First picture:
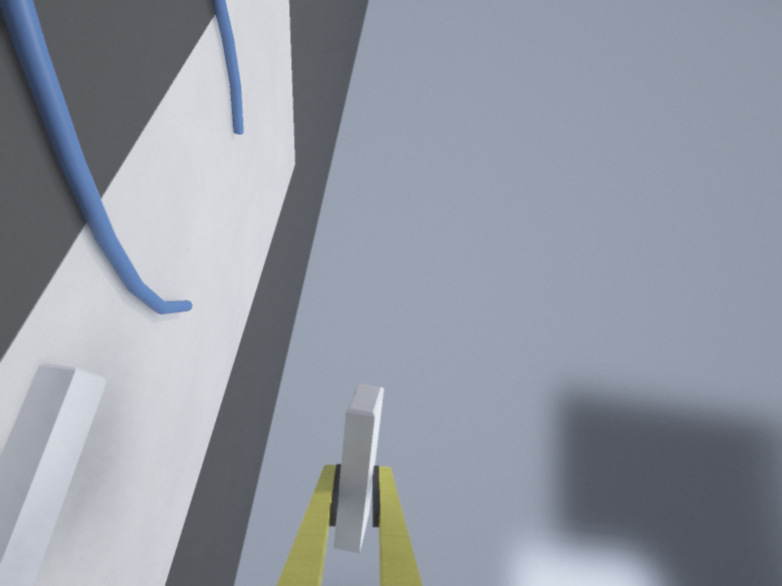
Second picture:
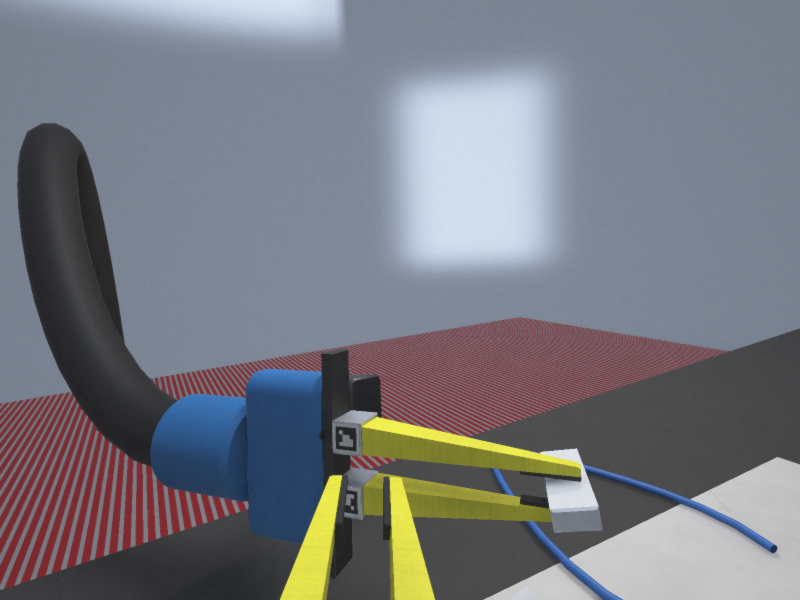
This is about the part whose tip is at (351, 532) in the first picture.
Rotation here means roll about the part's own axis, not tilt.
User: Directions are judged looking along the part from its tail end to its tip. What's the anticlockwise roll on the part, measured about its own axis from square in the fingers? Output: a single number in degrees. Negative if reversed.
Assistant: -10
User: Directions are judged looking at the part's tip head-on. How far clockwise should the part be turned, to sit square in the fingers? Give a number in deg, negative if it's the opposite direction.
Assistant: 10
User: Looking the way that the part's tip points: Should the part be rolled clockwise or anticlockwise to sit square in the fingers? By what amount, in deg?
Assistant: 10 deg anticlockwise
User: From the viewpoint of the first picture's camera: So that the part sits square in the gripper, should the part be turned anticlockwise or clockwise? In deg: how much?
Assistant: 10 deg anticlockwise
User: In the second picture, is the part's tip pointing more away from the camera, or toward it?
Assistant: Toward
